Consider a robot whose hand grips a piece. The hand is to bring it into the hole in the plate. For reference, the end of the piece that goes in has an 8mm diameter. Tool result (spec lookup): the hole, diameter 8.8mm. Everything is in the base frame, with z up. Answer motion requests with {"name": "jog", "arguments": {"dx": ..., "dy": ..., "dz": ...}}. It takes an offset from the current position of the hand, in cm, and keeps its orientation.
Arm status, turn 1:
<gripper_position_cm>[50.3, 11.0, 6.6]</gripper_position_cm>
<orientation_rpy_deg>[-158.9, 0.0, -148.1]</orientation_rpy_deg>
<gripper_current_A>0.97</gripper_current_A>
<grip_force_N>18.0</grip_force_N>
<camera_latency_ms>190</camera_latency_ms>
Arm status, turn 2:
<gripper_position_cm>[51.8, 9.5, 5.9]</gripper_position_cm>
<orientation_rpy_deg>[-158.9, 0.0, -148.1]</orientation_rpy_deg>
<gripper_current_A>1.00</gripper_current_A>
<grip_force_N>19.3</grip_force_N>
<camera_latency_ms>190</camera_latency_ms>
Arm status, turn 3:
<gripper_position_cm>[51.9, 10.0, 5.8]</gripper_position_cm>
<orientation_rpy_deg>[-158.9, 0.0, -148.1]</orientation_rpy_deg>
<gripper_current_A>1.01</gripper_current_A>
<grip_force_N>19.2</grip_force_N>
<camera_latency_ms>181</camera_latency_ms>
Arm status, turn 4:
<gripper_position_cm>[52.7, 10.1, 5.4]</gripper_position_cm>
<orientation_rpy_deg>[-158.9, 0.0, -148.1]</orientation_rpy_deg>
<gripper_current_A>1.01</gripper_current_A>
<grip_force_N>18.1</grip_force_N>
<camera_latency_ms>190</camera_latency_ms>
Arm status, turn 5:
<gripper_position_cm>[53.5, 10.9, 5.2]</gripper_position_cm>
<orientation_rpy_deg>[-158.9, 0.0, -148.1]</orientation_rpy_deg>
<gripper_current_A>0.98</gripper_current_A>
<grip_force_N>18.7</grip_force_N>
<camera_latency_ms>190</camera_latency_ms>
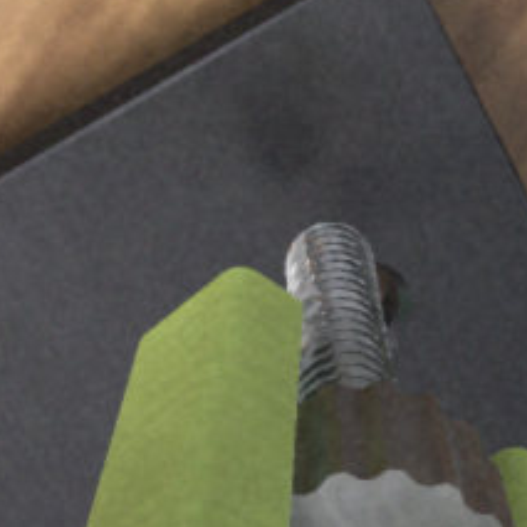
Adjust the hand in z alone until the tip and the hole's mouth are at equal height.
{"name": "jog", "arguments": {"dx": 0.0, "dy": 0.0, "dz": -0.9}}
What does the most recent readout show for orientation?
[-158.9, 0.0, -148.1]
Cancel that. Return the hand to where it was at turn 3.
{"name": "jog", "arguments": {"dx": -1.6, "dy": -0.9, "dz": 0.6}}
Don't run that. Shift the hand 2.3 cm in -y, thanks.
{"name": "jog", "arguments": {"dx": 0.0, "dy": -2.3, "dz": 0.0}}
